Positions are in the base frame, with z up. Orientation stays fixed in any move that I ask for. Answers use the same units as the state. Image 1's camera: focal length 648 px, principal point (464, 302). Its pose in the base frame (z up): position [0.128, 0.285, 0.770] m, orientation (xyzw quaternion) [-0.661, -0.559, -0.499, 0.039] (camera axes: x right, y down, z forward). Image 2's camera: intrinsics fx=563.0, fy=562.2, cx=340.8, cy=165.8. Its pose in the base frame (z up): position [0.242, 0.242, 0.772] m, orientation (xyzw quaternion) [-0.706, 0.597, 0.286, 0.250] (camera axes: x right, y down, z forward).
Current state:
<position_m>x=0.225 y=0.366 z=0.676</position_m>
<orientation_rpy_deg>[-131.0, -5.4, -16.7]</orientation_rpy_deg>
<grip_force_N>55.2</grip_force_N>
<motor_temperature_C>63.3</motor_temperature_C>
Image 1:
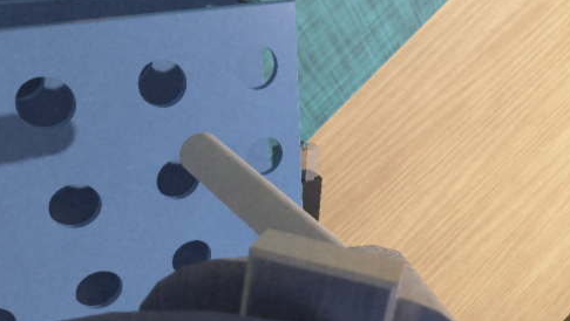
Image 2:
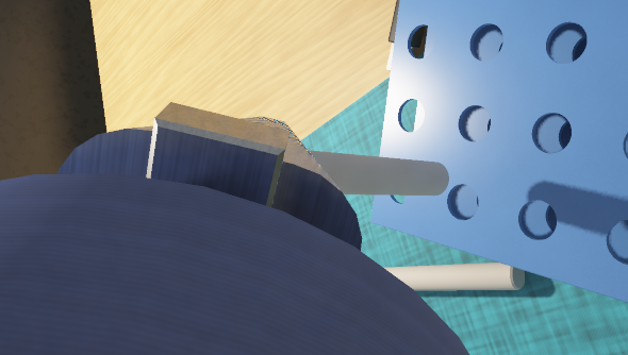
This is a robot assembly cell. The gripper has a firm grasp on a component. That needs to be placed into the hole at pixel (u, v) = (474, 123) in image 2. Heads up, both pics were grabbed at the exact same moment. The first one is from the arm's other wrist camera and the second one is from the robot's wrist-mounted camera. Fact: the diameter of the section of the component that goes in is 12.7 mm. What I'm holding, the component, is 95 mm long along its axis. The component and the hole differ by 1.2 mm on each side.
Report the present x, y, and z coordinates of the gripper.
x=0.225 y=0.366 z=0.676

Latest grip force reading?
55.2 N

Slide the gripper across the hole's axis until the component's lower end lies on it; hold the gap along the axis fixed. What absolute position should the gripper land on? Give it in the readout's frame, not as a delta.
x=0.247 y=0.370 z=0.676

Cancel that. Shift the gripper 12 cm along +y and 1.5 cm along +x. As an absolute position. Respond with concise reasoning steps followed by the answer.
Now at x=0.225 y=0.366 z=0.676
Move by x=0.015 y=0.120 z=0.000
x: 0.225 + 0.015 = 0.240
y: 0.366 + 0.120 = 0.486
z: 0.676 + 0.000 = 0.676
Answer: x=0.240 y=0.486 z=0.676
